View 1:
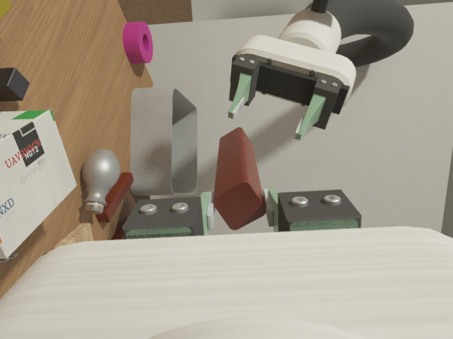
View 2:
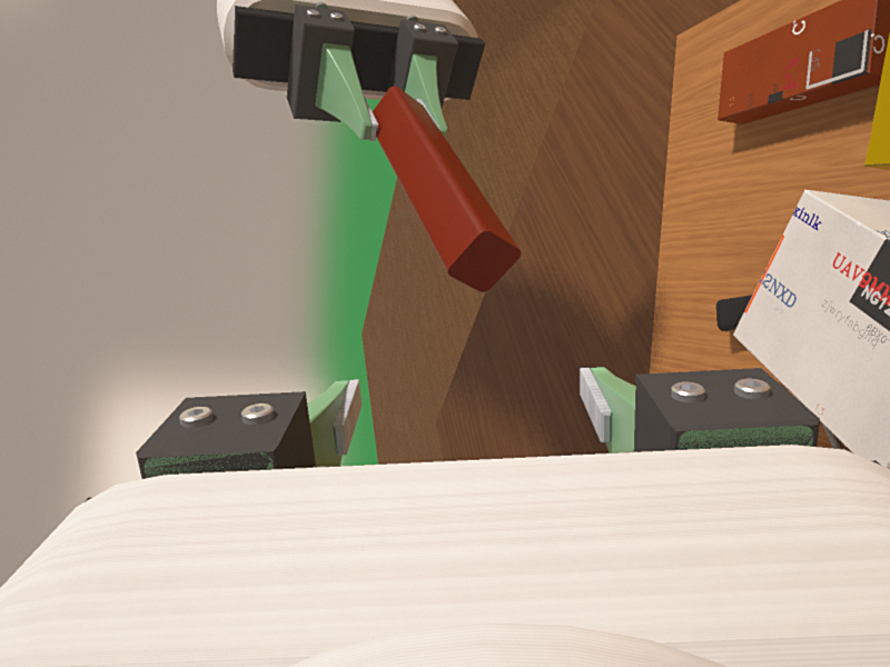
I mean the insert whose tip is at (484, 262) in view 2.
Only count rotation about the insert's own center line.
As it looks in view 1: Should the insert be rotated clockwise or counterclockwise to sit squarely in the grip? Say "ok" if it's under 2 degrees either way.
clockwise

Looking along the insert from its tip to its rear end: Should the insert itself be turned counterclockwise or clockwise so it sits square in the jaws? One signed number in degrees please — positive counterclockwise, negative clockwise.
28.4
